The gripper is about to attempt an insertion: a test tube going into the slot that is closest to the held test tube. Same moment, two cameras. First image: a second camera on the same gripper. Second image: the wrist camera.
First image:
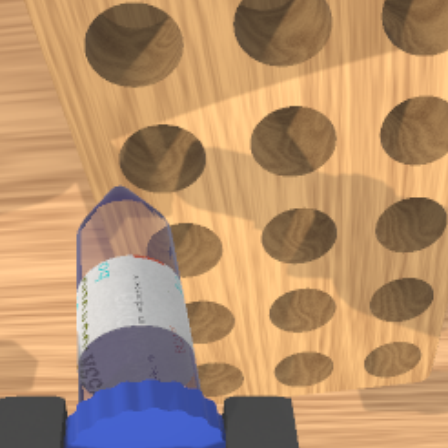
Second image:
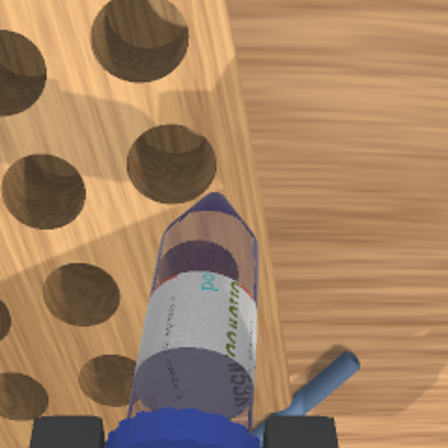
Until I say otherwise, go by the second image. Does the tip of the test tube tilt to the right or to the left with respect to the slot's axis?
right
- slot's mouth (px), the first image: (162, 160)
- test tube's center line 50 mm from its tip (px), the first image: (133, 333)

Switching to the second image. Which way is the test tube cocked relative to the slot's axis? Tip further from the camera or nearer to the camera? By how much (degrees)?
nearer, 7 deg

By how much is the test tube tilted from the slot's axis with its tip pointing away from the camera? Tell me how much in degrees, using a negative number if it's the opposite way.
-7
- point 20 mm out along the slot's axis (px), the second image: (169, 199)
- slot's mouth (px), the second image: (171, 165)
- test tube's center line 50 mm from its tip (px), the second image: (197, 351)
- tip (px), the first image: (119, 195)
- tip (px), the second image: (215, 201)

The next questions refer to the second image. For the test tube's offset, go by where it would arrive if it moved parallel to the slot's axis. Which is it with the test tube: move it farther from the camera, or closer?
Move it closer to the camera, 1.8 mm.
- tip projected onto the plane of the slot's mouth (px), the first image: (121, 154)
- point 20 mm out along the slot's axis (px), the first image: (163, 207)
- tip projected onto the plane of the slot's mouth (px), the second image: (213, 171)

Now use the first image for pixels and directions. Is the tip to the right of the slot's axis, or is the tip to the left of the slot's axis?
left

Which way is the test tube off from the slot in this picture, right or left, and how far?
Left, 11.0 mm
